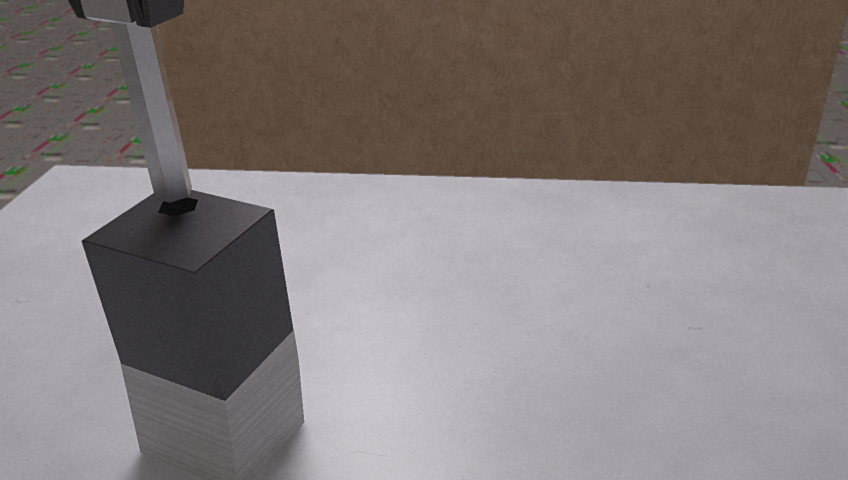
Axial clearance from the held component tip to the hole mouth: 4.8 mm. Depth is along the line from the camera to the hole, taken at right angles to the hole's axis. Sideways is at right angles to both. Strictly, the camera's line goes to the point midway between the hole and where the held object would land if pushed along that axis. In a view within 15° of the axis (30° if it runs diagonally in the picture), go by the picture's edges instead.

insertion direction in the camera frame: [0.04, 0.84, 0.54]
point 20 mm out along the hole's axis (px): (166, 154)
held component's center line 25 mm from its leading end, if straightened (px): (158, 128)
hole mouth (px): (178, 206)
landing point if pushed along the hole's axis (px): (177, 206)
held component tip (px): (174, 194)
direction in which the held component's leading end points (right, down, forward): [0.04, 0.84, 0.54]
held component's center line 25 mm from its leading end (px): (158, 128)
